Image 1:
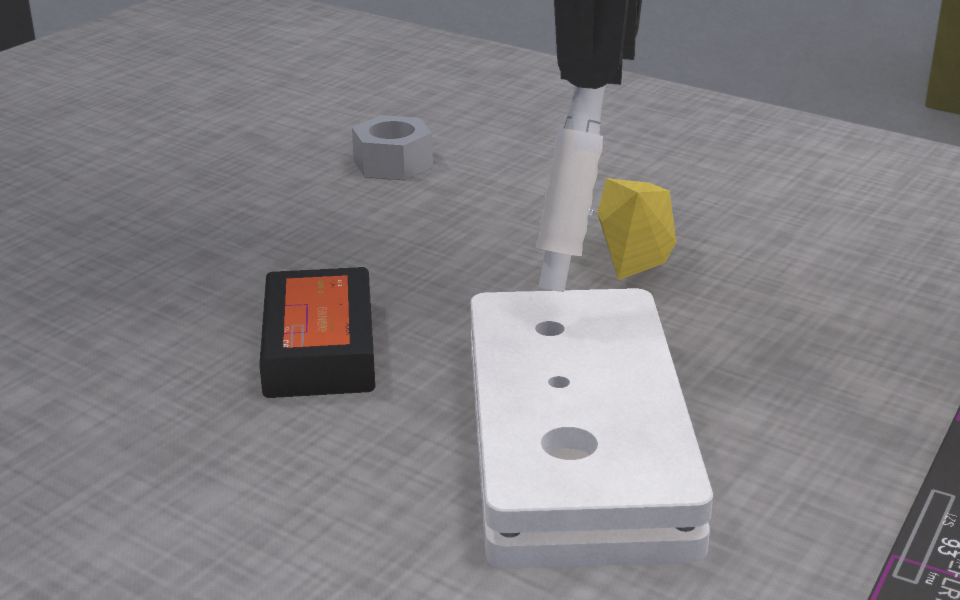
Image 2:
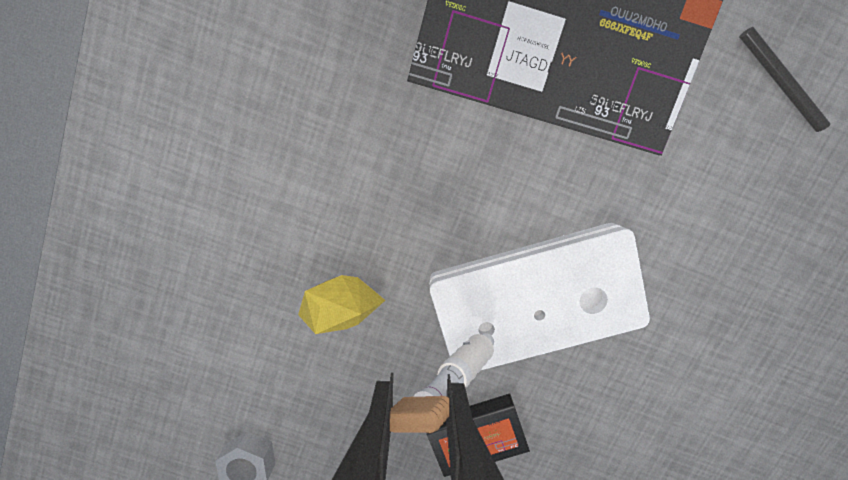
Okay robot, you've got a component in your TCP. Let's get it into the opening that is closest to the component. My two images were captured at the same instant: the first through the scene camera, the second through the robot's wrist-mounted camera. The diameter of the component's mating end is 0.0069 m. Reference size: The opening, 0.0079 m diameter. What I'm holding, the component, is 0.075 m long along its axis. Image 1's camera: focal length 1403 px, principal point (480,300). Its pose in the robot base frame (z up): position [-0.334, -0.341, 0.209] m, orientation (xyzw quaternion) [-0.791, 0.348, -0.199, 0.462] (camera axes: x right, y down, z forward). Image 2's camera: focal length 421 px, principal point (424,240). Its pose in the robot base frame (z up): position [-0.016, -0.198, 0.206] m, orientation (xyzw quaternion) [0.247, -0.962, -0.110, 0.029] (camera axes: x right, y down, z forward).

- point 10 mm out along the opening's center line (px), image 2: (489,339)
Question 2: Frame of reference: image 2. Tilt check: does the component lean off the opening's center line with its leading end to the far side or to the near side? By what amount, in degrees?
far side, 14 degrees
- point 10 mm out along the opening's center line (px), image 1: (550,295)
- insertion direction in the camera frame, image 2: [0.00, -0.23, 0.97]
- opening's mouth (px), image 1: (549,328)
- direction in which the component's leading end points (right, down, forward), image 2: [0.45, -0.12, 0.89]
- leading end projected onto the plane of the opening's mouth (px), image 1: (550,325)
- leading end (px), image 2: (487,340)
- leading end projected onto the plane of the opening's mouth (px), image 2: (483,329)
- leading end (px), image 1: (551,289)
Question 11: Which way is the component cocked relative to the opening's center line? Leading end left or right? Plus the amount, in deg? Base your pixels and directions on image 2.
right, 23 degrees
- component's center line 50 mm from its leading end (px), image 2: (442,387)
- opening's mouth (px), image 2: (486,329)
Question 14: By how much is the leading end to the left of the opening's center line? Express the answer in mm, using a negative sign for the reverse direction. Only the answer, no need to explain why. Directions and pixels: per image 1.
-0.2
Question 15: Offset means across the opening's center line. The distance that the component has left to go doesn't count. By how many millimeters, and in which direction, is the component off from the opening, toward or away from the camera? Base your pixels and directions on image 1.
1.4 mm away from the camera
